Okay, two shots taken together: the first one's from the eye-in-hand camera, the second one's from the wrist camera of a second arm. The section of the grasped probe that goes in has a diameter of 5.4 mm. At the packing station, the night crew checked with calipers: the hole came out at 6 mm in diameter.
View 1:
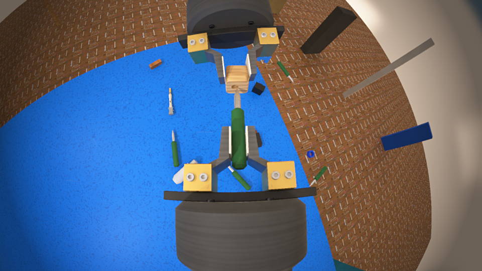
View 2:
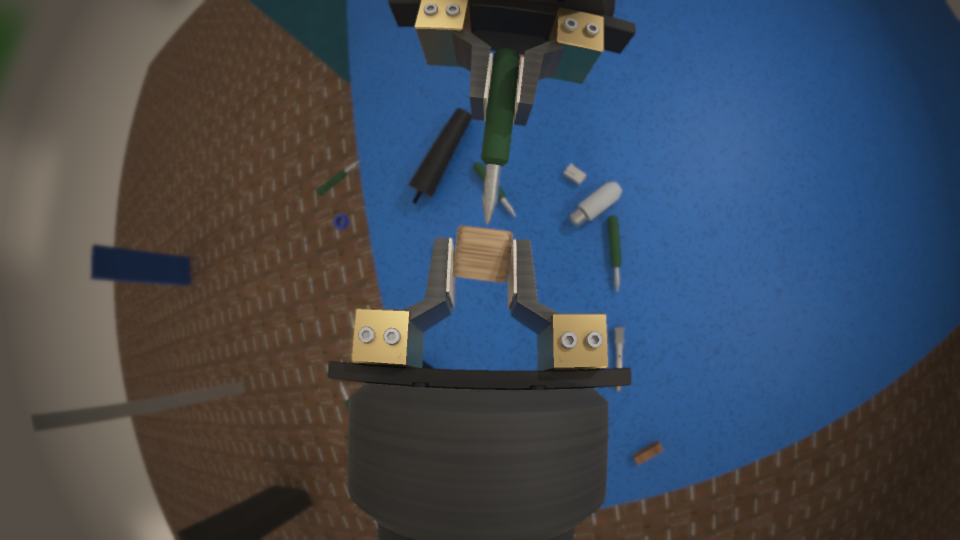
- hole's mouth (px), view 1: [234, 87]
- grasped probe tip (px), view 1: [236, 88]
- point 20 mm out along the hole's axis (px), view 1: [235, 107]
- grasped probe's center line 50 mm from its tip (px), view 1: [238, 143]
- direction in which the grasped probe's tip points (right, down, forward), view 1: [-0.04, -0.91, 0.42]
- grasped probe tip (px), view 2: [487, 224]
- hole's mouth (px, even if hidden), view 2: [491, 229]
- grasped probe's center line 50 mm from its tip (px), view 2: [502, 93]
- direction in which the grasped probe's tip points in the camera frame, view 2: [-0.12, 0.98, 0.15]
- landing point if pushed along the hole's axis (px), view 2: [486, 229]
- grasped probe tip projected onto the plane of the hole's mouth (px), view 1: [236, 86]
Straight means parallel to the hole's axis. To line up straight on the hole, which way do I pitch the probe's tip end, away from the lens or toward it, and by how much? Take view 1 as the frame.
Toward the lens, 4°
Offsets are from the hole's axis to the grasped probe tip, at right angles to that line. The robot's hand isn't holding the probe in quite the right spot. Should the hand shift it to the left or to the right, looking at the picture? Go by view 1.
It should shift it to the left.
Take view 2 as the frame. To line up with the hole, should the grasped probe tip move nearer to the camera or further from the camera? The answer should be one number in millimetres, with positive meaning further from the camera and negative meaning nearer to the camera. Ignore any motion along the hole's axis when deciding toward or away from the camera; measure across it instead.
0.1
